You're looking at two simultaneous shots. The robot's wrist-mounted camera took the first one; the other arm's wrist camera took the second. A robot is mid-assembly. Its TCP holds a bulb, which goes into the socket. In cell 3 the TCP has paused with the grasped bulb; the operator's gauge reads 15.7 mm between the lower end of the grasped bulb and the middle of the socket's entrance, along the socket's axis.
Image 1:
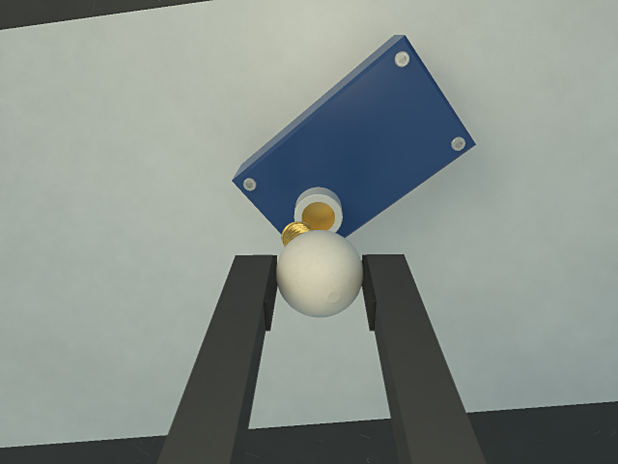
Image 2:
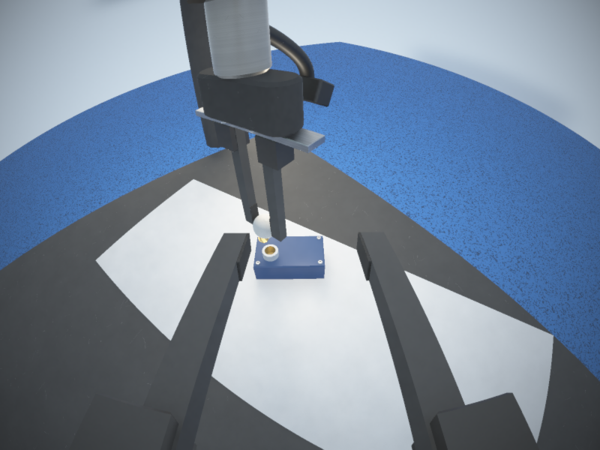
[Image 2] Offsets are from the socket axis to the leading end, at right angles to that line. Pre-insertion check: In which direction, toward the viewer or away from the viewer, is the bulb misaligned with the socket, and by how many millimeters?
Away from the viewer, 6 mm
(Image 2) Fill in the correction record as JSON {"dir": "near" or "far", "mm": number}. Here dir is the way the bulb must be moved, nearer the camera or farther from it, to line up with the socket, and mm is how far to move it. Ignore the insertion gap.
{"dir": "near", "mm": 6}
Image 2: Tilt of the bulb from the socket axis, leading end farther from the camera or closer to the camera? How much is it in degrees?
15 degrees farther
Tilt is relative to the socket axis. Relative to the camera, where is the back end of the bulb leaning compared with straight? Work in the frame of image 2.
Toward the camera
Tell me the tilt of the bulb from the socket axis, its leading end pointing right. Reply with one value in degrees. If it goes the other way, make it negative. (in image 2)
-9
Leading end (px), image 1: [296, 235]
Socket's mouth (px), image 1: [318, 217]
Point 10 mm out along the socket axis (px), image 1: [318, 227]
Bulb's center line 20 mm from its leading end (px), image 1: [312, 261]
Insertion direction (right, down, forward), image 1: [0.01, -0.44, 0.90]
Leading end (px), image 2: [263, 238]
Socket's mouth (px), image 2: [270, 250]
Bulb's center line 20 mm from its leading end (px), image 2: [264, 229]
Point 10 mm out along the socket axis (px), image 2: [269, 244]
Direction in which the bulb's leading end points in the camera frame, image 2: [-0.18, 0.52, 0.83]
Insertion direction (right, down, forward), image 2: [0.03, 0.70, 0.71]
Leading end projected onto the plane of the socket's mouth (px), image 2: [265, 247]
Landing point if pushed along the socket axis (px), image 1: [298, 218]
